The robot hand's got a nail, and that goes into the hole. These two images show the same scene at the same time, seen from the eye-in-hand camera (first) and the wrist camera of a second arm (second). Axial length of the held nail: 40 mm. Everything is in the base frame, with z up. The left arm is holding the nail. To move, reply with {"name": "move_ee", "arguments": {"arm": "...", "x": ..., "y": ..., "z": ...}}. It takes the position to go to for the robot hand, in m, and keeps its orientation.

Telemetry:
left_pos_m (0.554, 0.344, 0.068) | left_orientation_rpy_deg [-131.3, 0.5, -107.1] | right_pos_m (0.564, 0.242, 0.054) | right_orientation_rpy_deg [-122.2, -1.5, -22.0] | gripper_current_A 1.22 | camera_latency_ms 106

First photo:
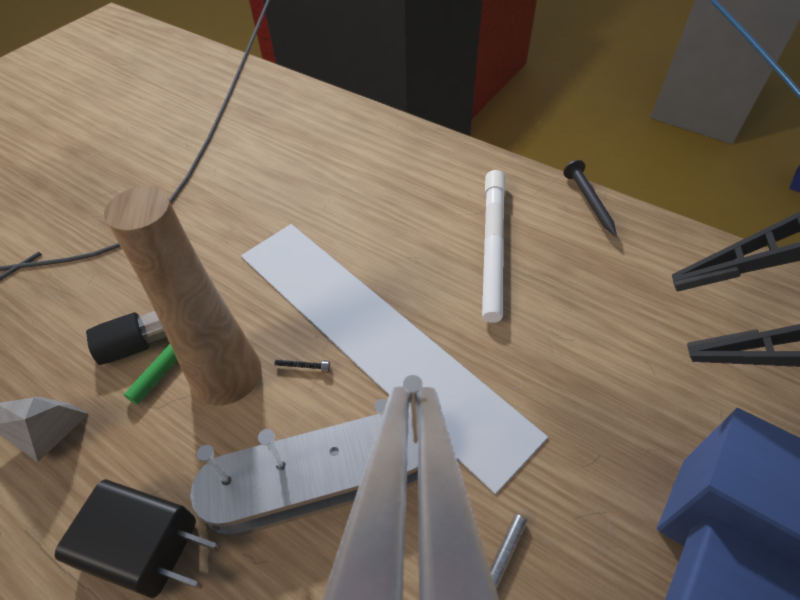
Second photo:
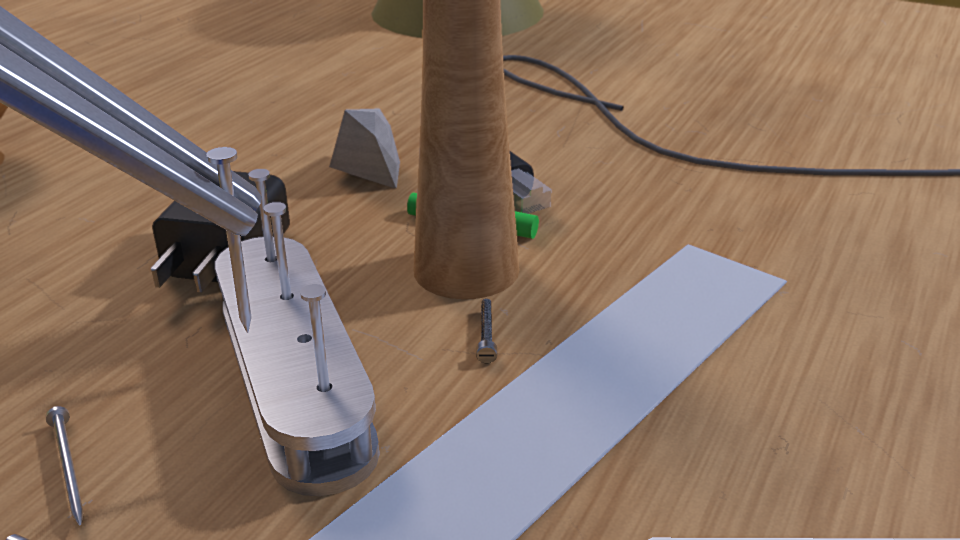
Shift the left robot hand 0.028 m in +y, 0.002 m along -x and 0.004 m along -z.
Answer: {"name": "move_ee", "arguments": {"arm": "left", "x": 0.552, "y": 0.372, "z": 0.064}}
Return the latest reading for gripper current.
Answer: 1.22 A
